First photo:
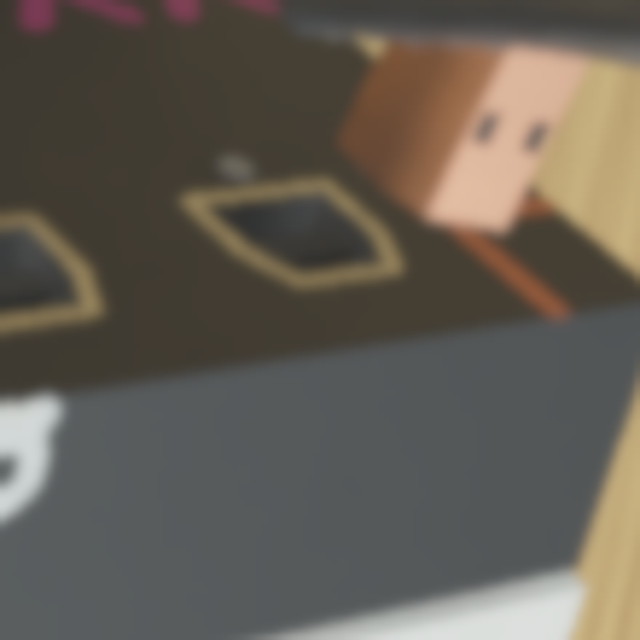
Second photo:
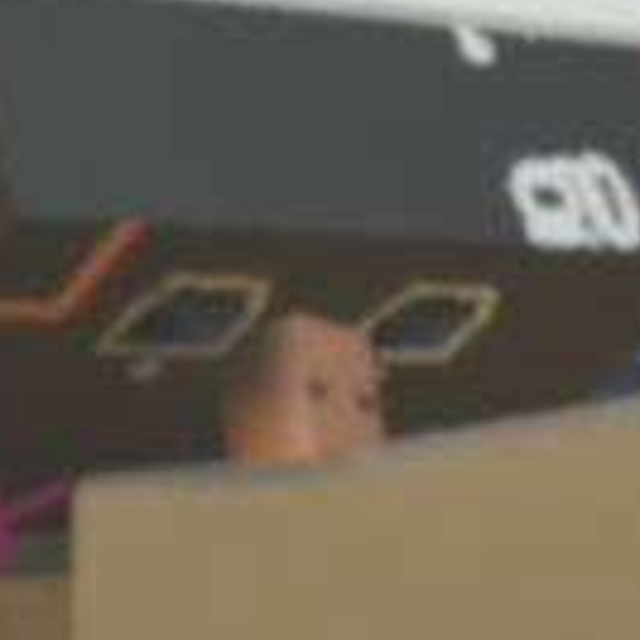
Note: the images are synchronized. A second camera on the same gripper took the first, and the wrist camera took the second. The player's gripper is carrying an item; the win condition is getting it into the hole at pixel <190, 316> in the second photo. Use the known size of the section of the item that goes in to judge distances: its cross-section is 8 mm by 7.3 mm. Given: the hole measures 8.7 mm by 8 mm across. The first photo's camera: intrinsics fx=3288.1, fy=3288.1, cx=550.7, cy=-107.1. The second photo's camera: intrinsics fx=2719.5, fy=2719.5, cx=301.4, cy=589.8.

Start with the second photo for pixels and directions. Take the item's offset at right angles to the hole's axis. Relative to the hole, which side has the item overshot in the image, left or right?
Right

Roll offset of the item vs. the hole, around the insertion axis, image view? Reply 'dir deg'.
cw 4

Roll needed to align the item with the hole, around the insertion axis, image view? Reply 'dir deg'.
ccw 4

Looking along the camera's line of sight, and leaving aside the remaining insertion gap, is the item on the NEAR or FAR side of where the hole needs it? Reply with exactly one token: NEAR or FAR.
NEAR

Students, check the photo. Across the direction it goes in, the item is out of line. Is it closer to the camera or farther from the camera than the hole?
Closer

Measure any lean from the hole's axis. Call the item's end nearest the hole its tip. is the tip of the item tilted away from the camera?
yes

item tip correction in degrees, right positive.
-9

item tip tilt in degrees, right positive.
9
